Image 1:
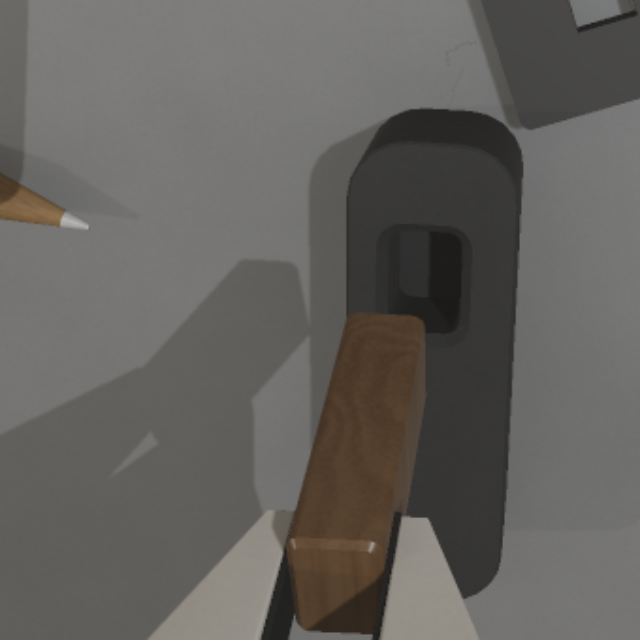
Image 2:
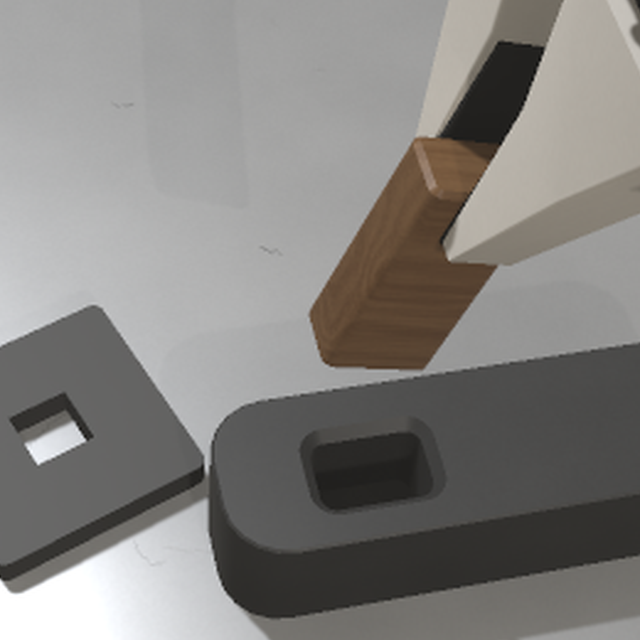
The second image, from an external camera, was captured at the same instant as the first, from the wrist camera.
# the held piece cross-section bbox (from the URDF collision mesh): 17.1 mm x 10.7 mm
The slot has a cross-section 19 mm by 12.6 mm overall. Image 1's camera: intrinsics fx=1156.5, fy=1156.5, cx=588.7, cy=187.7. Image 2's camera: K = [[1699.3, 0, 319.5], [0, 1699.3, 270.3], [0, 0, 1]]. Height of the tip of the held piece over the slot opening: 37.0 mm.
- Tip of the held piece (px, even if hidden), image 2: [365, 341]
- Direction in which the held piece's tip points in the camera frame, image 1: [0.01, -0.58, 0.81]
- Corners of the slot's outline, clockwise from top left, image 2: [307, 440], [418, 423], [439, 488], [325, 507]
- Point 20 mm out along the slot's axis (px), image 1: [408, 336]
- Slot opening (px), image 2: [372, 464]
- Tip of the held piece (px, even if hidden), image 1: [387, 355]
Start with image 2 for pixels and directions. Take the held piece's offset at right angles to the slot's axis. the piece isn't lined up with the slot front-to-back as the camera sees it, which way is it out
forward, toward the camera
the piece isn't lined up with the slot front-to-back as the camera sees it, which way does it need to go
back, away from the camera
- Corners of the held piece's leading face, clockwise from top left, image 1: [352, 312], [419, 316], [421, 396], [357, 393]
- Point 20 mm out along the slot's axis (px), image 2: [385, 396]
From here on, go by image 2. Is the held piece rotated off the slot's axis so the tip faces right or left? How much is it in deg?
17° left
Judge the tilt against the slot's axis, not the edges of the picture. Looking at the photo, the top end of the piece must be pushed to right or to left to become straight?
left
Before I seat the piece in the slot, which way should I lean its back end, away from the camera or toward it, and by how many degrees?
Toward the camera, by 6 degrees.
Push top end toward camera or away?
toward
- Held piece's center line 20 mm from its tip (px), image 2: [422, 256]
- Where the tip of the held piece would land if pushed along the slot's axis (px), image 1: [418, 259]
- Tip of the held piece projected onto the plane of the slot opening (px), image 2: [344, 474]
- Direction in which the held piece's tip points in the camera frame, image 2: [-0.37, 0.62, 0.70]
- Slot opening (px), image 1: [423, 286]
